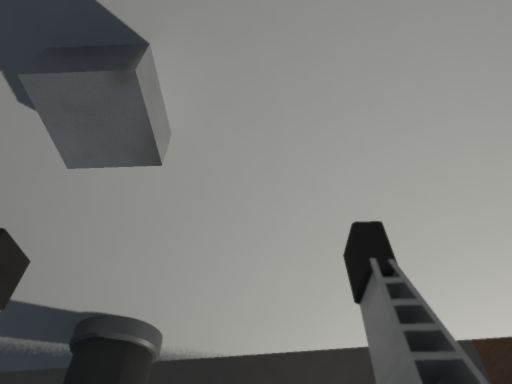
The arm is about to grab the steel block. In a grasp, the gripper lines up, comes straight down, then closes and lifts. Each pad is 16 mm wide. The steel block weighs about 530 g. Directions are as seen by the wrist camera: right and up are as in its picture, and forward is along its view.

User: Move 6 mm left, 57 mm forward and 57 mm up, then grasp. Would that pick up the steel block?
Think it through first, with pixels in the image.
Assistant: Open fingertips: (87, 112) and (304, 108)
Their height above the table: 13 mm
Way in: a finger hits the steel block at (65, 112).
Answer: No.

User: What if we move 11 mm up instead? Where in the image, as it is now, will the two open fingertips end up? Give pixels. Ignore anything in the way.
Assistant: (19, 212) and (346, 206)

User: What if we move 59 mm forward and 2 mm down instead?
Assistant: (100, 230) and (315, 226)

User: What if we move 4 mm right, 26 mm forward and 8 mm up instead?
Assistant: (72, 216) and (339, 212)

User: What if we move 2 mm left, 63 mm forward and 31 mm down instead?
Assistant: (99, 287) and (309, 284)

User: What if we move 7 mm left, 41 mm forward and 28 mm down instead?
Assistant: (67, 294) and (307, 289)
